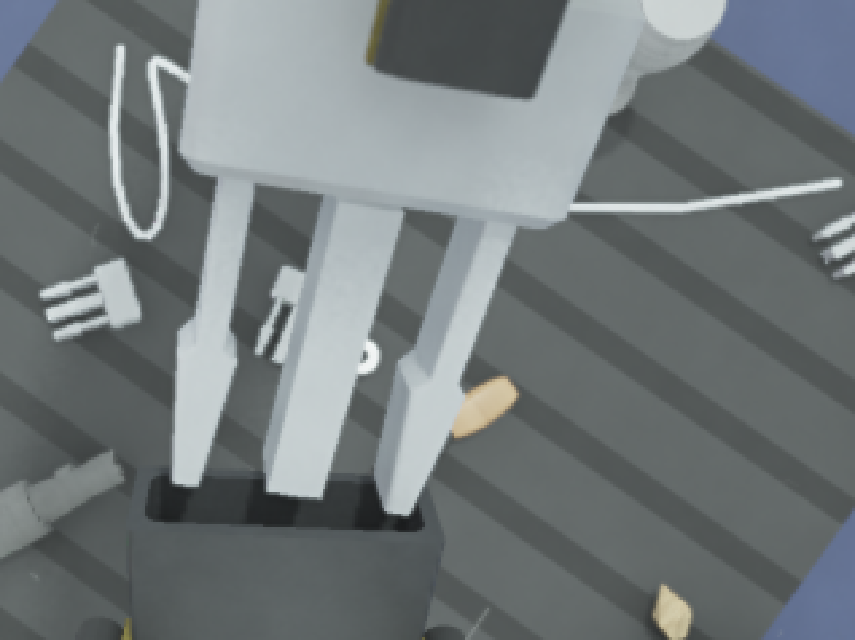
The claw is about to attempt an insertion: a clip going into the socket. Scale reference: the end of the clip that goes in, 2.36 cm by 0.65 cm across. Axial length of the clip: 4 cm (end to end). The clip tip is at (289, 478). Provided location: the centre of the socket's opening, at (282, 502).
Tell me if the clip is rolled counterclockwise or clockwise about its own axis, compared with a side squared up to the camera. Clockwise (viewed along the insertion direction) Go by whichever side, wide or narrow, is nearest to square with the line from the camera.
counterclockwise
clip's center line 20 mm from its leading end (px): (345, 265)
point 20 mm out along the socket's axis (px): (300, 289)
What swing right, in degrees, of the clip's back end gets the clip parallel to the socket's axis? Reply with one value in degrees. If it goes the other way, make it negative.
-8.0
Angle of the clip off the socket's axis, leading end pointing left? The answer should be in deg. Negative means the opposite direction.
8.0
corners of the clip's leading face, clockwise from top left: (174, 443), (396, 474), (411, 515), (171, 482)
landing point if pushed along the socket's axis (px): (288, 493)
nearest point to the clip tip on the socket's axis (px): (283, 487)
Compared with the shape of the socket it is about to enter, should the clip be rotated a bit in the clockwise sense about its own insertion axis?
Yes
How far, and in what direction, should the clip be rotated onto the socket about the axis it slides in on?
2.0 degrees clockwise
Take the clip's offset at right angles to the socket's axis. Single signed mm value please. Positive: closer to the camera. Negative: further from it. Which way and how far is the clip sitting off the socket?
-1
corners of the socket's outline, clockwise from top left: (151, 474), (412, 484), (427, 533), (142, 521)
